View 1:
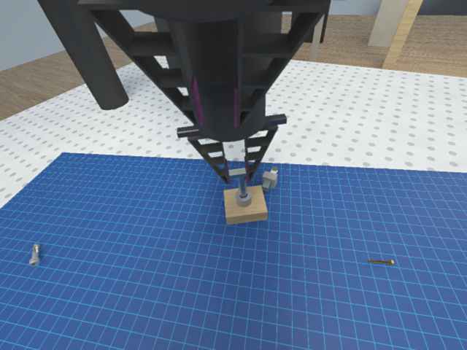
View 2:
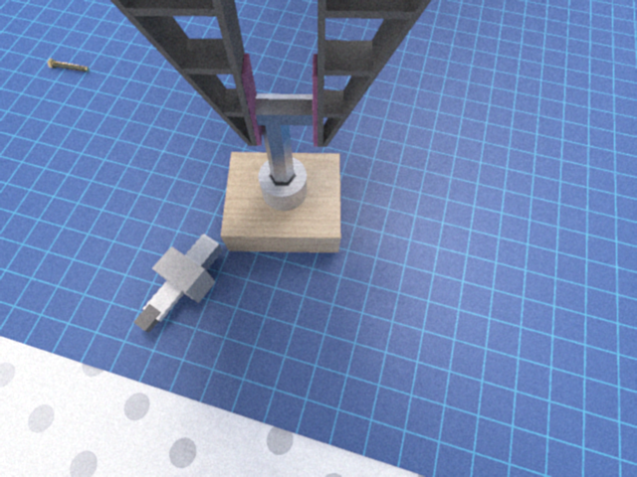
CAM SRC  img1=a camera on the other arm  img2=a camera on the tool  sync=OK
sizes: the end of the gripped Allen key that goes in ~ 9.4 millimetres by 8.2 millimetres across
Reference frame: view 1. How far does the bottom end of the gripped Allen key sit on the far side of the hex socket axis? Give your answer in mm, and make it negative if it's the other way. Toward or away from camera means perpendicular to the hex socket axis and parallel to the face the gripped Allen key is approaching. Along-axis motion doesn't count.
0
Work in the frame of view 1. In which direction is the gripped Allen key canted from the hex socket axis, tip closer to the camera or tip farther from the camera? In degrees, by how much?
0°
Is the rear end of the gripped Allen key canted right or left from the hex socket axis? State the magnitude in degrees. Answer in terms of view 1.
0°
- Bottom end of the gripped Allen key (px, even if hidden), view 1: [243, 194]
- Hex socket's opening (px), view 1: [243, 194]
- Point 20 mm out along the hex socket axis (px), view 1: [242, 183]
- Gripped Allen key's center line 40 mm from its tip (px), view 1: [240, 170]
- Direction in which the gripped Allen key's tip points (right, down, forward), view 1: [0.09, 0.68, 0.73]
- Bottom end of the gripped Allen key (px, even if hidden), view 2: [282, 173]
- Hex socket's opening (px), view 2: [282, 175]
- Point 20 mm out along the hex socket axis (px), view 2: [277, 144]
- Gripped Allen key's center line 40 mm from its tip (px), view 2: [271, 100]
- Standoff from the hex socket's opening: 1 mm
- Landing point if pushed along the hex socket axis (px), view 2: [282, 175]
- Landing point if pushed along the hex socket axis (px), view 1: [243, 194]
